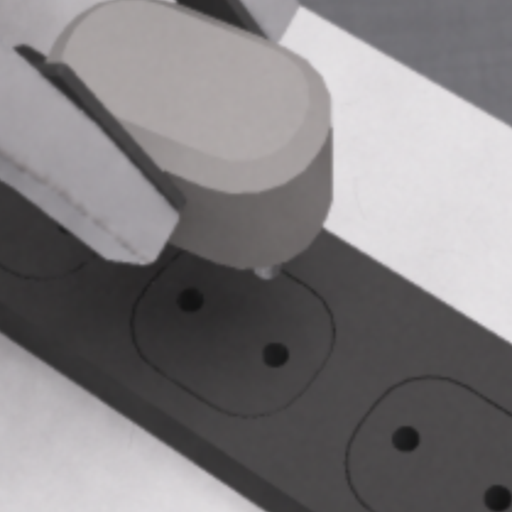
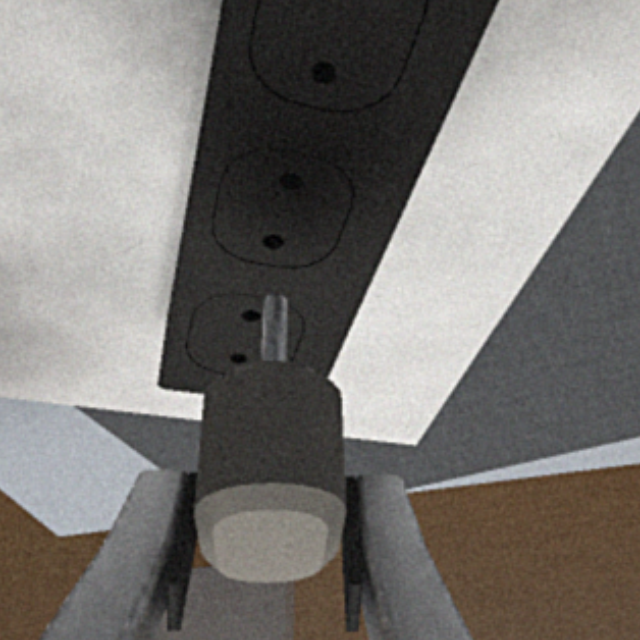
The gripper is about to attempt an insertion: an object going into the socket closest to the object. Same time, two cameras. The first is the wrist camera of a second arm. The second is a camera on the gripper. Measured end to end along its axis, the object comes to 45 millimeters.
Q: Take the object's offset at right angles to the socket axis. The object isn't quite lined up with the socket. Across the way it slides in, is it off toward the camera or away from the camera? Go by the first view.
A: toward
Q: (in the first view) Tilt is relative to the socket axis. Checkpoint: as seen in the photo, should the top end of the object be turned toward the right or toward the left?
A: left
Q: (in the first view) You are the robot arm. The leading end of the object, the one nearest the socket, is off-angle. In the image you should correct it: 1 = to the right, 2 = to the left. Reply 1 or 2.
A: 1
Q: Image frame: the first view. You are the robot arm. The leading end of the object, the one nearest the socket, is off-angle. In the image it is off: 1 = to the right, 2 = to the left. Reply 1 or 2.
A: 2
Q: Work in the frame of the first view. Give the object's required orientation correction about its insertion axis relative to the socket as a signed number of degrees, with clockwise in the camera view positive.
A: 11°
